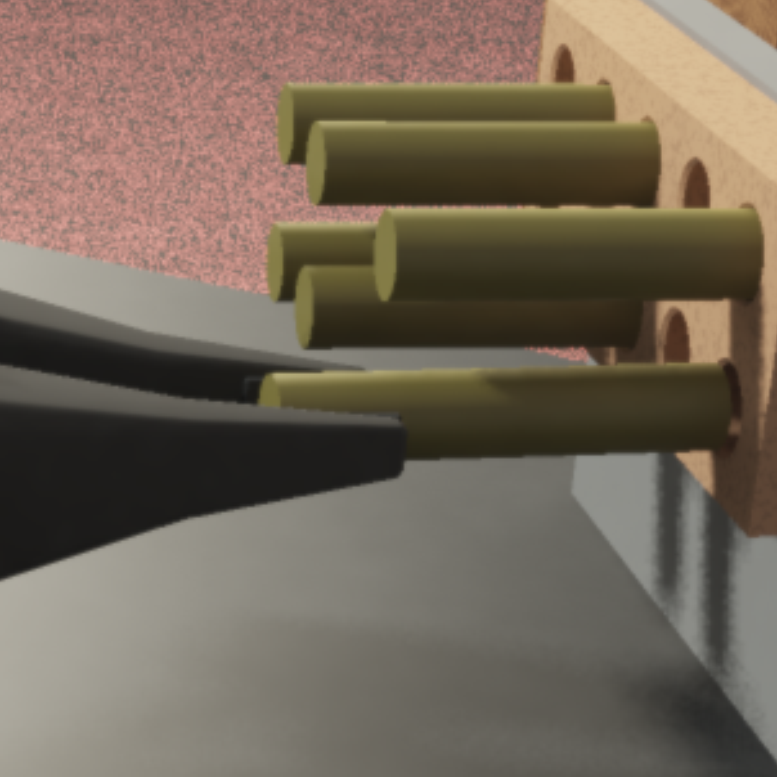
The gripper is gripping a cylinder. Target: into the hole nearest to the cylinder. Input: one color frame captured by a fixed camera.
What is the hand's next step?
Swing the cylinder's tail end 3° away from the viewer, pivoting on its tip. Shift the cylinder 0.8 mm away from the viewer. Then slide it straight in.

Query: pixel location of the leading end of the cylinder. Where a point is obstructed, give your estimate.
[713, 406]

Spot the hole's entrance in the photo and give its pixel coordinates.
[723, 408]

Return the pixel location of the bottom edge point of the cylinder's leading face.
[714, 451]

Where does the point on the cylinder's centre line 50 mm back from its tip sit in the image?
[430, 414]

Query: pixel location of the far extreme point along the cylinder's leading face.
[696, 407]

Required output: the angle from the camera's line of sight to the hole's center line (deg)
70°

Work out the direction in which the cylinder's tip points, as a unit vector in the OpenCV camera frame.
[0.99, -0.04, 0.16]

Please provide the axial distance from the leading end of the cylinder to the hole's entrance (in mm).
2.1 mm

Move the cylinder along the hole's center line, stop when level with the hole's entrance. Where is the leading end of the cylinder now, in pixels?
[725, 406]

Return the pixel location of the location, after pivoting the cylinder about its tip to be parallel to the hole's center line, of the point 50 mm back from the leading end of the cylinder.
[426, 408]

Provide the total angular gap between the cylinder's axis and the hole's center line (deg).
3°
